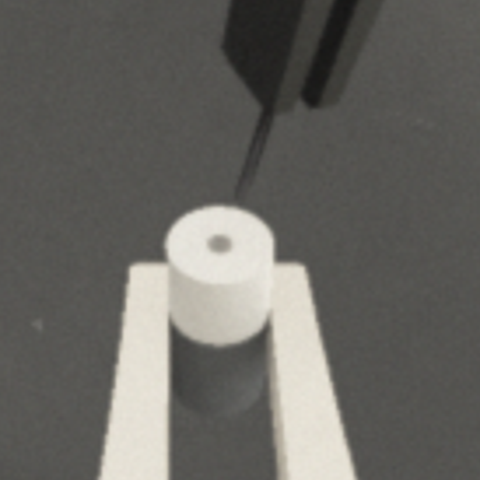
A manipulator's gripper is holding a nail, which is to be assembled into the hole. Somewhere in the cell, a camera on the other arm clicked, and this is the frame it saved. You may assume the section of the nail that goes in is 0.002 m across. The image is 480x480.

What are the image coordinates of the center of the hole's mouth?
(220, 244)

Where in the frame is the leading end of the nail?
(238, 204)

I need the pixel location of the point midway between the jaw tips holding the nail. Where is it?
(275, 84)

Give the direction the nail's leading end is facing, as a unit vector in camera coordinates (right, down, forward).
[-0.19, 0.73, 0.66]

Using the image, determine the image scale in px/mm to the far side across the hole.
4.9

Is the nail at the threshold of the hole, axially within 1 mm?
yes

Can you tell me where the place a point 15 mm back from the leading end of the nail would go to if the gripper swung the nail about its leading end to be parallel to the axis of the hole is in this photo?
(241, 128)

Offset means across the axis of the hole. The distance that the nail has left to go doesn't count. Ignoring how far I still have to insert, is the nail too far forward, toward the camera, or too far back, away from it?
It's too far back.

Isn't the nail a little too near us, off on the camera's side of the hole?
No

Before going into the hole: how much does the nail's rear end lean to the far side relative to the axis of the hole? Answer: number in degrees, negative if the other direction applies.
1
